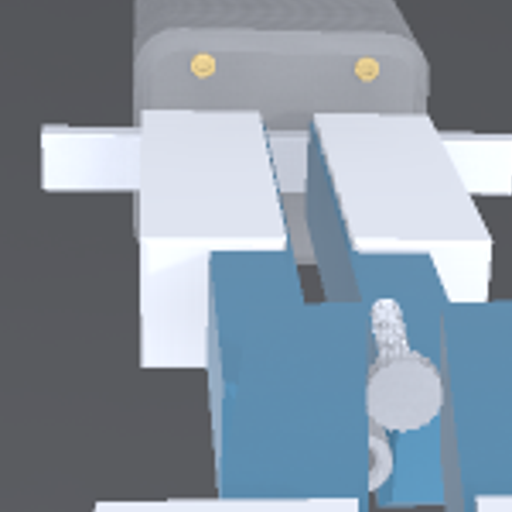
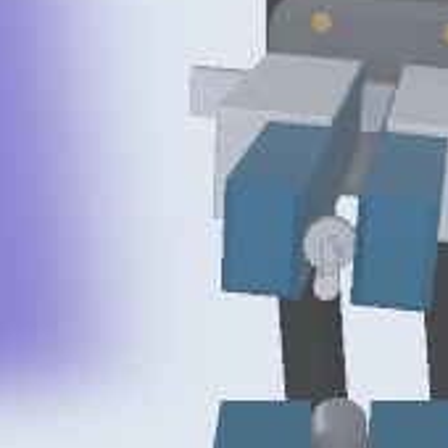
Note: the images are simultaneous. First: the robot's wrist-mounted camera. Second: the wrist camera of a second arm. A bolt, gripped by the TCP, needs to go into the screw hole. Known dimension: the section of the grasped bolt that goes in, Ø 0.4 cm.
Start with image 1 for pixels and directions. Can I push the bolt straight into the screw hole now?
No. Swing the bolt's rear end 2.2 degrees to the right, pivoting on its leading end. Move the bolt 9.0 mm to the left and 21.5 mm away from the viewer. Then guide it straight in.
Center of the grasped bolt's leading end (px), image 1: (385,311)
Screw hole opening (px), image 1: (359,464)
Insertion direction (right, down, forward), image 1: [-0.14, -0.38, 0.91]
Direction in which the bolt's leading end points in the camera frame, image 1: [-0.10, -0.36, 0.93]
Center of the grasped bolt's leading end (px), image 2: (326,289)
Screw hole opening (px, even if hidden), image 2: (338,423)
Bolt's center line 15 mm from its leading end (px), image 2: (329,259)
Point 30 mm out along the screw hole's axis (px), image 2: (335,356)
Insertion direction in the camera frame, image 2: [0.00, 0.38, -0.93]
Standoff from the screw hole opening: 0.2 mm
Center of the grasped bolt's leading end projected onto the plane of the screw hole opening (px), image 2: (326,289)
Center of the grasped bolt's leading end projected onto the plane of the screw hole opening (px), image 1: (385,310)
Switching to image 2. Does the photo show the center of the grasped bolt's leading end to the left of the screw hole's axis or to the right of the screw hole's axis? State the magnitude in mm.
1.1 mm left
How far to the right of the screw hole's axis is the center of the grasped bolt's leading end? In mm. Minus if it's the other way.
-1.1
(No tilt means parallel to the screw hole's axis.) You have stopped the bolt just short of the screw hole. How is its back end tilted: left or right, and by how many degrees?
Right, 2.7°
